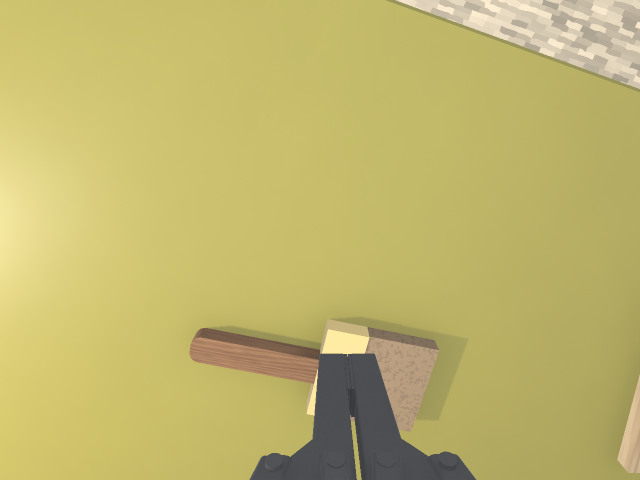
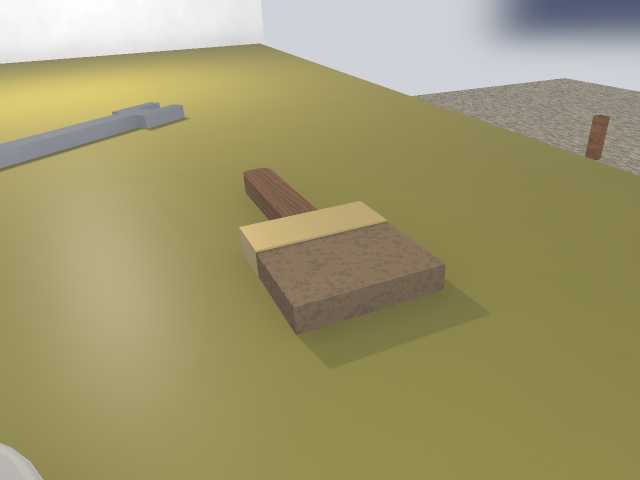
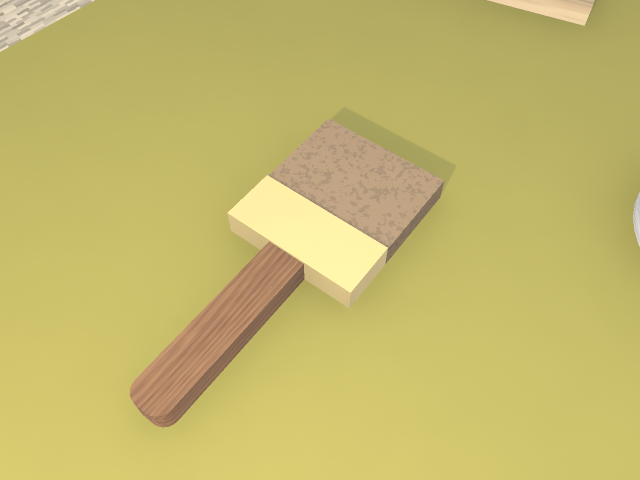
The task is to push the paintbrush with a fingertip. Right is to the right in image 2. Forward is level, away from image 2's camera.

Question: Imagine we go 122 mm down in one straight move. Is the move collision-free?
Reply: No
